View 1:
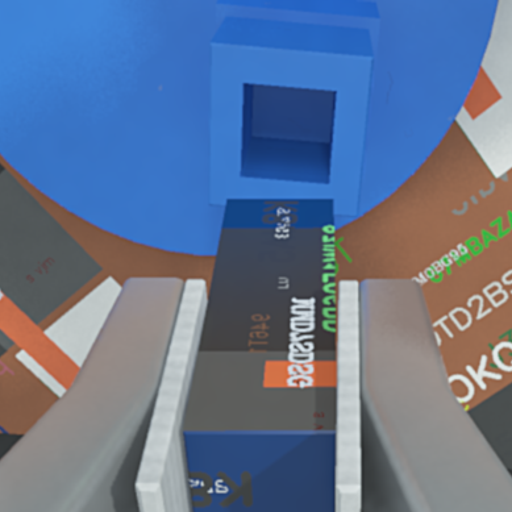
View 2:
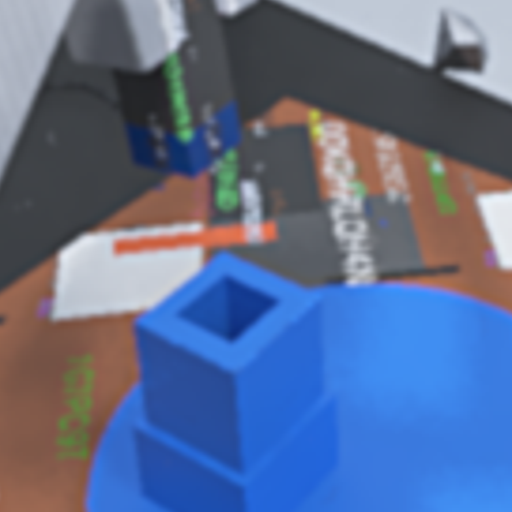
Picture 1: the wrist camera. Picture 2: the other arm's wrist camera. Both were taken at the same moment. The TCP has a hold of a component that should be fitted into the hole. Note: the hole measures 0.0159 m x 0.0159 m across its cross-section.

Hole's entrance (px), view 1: [287, 134]
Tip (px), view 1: [282, 246]
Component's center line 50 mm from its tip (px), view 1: [265, 462]
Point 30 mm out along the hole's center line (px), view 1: [279, 186]
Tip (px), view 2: [188, 153]
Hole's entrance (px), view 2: [228, 307]
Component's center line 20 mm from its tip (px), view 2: [170, 65]
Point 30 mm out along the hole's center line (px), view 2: [219, 192]
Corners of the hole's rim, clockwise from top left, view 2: [173, 315], [224, 273], [282, 300], [232, 344]
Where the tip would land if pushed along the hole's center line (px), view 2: [201, 299]
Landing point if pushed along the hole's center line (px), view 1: [291, 172]
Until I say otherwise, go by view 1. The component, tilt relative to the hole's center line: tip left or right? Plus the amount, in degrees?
Left, 1 deg
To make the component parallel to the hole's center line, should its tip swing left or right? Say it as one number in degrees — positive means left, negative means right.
-1
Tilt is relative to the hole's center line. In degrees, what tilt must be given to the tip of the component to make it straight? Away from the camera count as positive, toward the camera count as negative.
+6°
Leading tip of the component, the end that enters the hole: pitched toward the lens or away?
Toward the lens
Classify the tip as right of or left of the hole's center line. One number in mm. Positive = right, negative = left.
1.7
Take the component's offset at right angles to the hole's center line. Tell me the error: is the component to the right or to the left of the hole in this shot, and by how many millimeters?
To the right, 1.7 millimeters
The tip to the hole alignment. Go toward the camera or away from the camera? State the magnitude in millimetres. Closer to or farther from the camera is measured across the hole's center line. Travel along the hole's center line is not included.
Toward, 6.3 mm
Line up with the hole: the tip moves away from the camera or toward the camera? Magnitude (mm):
Toward, 6.3 mm
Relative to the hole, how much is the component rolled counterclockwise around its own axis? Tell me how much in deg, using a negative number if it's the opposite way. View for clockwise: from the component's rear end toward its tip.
5
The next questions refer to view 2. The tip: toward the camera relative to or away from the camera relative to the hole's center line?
Away
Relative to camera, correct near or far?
Near
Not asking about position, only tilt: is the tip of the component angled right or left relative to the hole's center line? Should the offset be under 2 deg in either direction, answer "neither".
Right
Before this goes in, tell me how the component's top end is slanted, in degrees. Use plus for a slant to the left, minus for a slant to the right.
+5°
